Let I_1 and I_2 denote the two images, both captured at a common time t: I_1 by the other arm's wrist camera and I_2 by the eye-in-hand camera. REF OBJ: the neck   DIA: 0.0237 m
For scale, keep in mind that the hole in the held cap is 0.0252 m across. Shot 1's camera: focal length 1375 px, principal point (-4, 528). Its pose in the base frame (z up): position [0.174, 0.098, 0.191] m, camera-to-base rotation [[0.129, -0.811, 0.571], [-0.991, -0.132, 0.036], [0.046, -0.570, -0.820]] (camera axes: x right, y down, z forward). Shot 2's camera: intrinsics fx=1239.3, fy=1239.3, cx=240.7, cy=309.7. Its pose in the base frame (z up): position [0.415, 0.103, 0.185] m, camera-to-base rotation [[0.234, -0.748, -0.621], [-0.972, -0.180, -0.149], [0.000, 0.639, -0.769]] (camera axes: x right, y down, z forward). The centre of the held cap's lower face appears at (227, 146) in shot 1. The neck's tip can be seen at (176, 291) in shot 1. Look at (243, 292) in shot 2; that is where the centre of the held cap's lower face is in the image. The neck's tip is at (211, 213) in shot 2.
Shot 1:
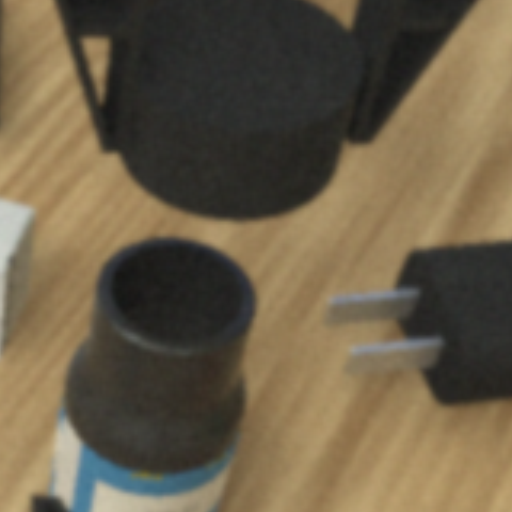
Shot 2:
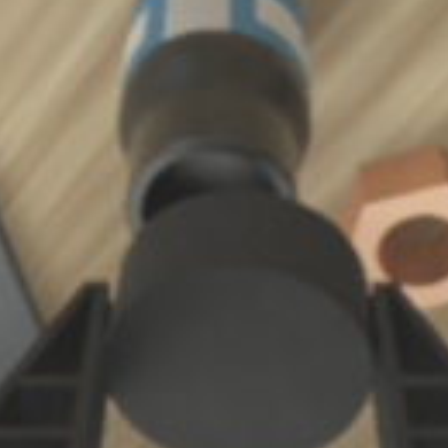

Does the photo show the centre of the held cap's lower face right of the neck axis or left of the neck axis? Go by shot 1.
right

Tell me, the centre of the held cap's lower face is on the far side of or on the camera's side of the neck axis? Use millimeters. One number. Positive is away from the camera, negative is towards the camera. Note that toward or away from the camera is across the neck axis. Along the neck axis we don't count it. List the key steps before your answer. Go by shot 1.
Shot 1: leading end at (227, 146), neck at (176, 291)
Shot 2: leading end at (243, 292), neck at (211, 213)
Let g be the gap along the axis, d the offset away from shot 1's camera, and s the offset to the right in shot 1
s ≈ 2.4 mm
In shot 1 it looks 20.1 mm out along the axis: 0.71 g + 0.7 d - 0.01 s = 20.1
In shot 2 it looks 9.2 mm out along the axis: 0.58 g - 0.78 d + 0.24 s = 9.2
Solving: g = 22.6 mm, d = 5.8 mm
So: 5.8

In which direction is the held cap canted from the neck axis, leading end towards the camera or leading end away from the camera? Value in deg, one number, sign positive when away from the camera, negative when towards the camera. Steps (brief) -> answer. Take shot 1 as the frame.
Leading end at (227, 146)
10 mm back along its center line: (238, 84)
If it were straight, that would be at (241, 83)
The difference has a component of 0.8 px towards the camera
At about 4.87 px/mm, that's 0.8 / 4.87 = 0.2 mm
Its rear end leans asin(0.2 / 10) = 1° that way, so its leading end points away from the camera
So: 1
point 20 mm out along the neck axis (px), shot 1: (199, 184)
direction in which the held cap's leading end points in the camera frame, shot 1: [0.00, 0.57, 0.82]
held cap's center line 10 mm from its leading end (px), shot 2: (239, 347)
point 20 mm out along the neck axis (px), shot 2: (208, 308)
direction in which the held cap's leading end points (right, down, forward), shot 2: [0.05, -0.64, 0.77]
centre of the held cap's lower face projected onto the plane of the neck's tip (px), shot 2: (243, 185)
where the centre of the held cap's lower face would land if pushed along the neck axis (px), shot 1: (199, 267)

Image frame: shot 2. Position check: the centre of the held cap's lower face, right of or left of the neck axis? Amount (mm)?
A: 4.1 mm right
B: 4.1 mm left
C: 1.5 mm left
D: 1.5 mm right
A

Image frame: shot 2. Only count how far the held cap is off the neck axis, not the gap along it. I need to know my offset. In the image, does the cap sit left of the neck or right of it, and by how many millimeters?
Right of it, 4.1 mm
